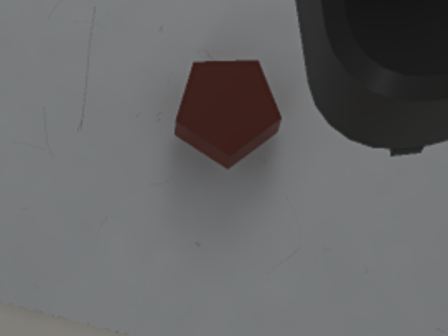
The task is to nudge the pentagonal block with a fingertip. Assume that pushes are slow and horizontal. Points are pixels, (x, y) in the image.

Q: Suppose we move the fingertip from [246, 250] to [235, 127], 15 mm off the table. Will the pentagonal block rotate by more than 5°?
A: No.
